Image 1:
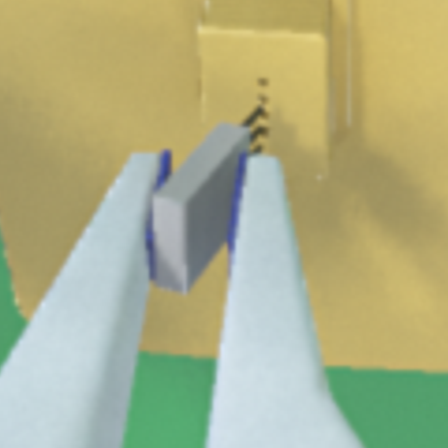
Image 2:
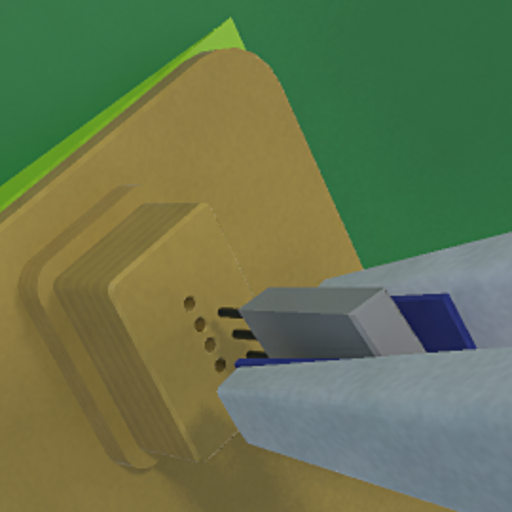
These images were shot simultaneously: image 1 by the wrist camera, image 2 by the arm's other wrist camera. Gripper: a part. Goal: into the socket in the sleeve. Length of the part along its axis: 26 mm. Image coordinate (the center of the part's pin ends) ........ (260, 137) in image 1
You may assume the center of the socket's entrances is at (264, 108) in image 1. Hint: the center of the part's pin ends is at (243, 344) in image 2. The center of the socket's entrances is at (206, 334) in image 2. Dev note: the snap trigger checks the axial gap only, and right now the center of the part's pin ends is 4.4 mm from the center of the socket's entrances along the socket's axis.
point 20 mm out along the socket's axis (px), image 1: (241, 226)
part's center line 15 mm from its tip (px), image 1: (209, 198)
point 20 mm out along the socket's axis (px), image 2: (380, 354)
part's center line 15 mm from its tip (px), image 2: (329, 352)
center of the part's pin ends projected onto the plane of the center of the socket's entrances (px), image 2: (209, 340)
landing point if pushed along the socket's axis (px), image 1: (264, 113)
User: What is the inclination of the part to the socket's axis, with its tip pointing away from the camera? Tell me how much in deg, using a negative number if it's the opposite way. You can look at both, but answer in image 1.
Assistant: +11
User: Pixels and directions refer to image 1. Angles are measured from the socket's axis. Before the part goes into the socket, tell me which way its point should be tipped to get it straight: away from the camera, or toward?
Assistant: Toward
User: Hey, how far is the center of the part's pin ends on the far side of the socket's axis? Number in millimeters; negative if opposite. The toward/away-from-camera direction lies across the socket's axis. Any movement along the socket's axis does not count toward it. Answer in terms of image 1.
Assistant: +0.7
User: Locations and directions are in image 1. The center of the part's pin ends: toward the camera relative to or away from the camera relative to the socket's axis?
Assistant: away
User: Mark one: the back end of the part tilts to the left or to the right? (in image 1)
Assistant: left
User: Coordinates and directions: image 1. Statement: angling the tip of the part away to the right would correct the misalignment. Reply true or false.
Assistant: false
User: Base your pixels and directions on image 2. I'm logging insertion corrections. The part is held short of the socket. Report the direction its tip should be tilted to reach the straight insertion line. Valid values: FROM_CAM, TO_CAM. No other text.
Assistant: TO_CAM
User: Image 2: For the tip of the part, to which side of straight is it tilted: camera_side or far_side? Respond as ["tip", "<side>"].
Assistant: ["tip", "far_side"]
